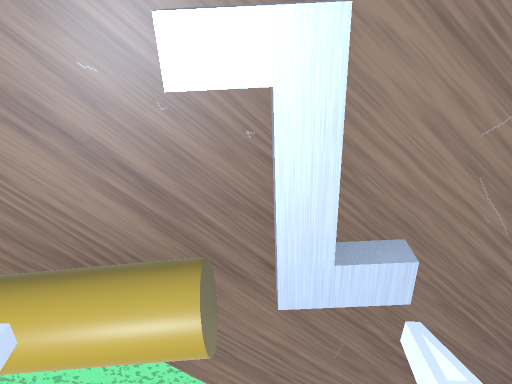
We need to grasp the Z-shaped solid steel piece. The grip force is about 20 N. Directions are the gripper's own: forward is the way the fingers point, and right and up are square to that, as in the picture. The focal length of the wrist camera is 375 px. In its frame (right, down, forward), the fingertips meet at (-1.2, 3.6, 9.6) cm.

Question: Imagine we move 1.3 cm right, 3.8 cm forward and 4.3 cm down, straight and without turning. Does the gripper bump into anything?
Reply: Yes.

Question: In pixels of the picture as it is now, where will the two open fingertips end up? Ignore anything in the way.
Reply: (131, 332) and (378, 331)

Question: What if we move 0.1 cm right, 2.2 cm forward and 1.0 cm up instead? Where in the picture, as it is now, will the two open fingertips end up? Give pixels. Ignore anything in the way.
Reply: (48, 250) and (385, 250)
